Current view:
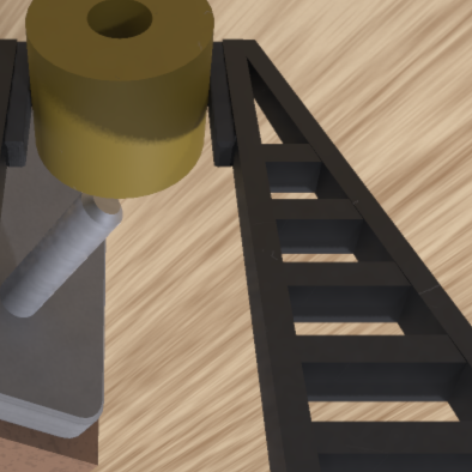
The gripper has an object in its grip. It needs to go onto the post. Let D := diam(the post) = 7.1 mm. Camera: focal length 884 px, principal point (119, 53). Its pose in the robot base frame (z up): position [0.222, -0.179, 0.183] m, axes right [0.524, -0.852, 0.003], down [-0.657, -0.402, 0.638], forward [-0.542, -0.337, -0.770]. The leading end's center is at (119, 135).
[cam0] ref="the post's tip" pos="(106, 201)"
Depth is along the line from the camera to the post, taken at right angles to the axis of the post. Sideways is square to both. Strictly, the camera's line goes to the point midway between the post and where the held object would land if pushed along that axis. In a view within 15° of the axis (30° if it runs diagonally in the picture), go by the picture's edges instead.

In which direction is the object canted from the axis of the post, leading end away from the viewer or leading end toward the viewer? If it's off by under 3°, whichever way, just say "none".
away
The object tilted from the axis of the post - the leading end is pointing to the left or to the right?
right
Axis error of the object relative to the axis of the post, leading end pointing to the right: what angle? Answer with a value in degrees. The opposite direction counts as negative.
27
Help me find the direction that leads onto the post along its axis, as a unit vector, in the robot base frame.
[-1.00, 0.00, 0.00]
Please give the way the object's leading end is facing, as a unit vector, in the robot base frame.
[-0.85, -0.52, -0.01]
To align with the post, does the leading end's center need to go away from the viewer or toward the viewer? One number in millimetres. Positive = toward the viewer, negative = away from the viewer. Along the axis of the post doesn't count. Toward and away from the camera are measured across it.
-2.7
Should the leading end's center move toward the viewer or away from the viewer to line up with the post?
away
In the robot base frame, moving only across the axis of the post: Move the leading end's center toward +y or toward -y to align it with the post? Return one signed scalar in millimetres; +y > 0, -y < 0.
-5.5
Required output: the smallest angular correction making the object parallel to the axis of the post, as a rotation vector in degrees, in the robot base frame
[0, 1, -32]
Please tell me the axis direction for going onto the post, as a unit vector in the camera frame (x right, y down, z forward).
[-0.52, 0.66, 0.54]
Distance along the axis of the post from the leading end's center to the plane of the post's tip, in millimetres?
12.4 mm
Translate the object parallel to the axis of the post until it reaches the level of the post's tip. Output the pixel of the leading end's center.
(73, 188)
